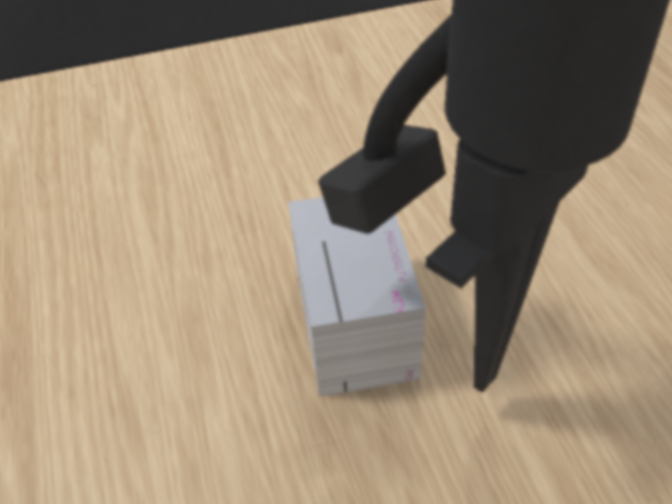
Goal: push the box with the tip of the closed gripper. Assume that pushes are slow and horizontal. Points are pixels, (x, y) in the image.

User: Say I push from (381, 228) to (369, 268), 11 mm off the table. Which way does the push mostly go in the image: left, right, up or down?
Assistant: down

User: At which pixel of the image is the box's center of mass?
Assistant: (354, 289)

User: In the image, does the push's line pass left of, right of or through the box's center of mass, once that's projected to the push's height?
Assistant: Through it

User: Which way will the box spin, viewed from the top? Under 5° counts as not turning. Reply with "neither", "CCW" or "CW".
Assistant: neither
